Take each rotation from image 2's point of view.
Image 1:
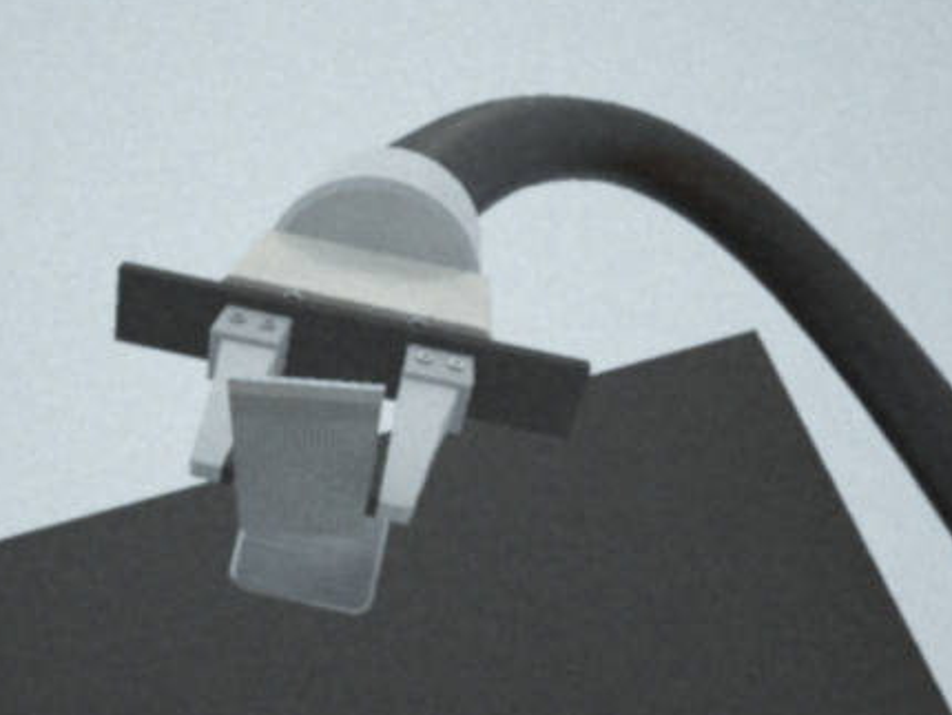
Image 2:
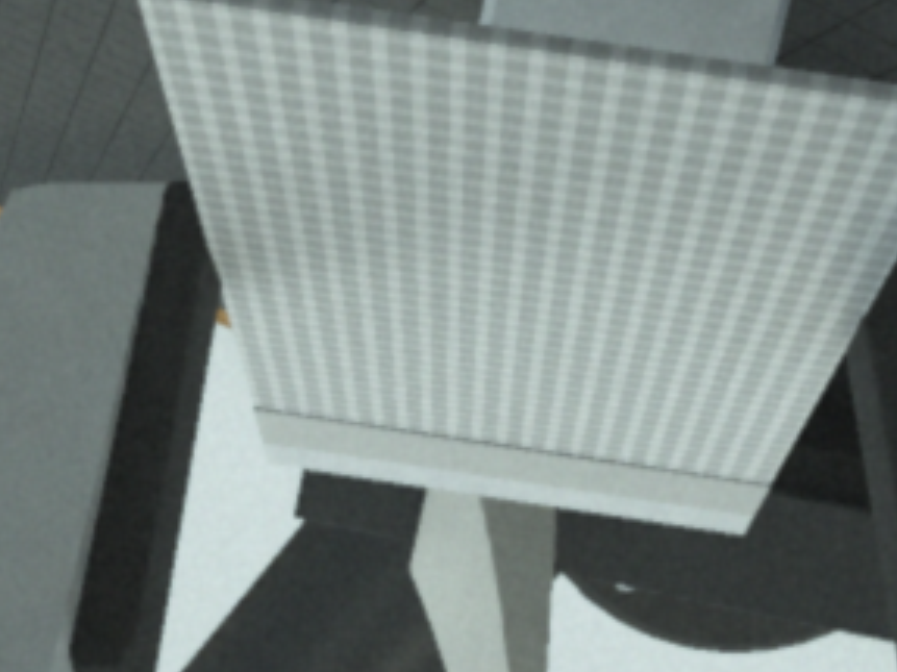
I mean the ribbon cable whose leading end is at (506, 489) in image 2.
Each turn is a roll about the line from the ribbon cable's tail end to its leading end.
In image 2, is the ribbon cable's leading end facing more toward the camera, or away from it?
away
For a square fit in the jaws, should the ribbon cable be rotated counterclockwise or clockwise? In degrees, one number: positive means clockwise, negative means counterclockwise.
-8
